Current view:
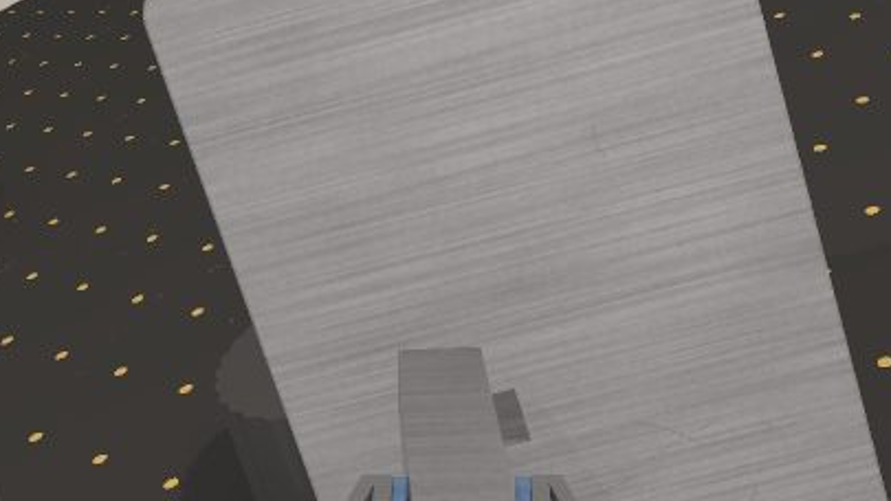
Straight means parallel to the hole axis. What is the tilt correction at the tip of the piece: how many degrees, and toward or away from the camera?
10.4° toward the camera
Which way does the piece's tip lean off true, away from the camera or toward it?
Away
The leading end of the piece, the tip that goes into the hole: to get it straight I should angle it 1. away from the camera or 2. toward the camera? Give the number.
2
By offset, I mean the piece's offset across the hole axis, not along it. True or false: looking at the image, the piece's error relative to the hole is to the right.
False
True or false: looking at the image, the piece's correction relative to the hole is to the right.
True
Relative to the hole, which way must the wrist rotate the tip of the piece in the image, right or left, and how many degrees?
Right, 5.3 degrees
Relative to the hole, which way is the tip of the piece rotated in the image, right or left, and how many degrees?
Left, 5.3 degrees
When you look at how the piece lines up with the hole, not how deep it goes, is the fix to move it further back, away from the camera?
Yes
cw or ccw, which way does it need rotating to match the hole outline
ccw
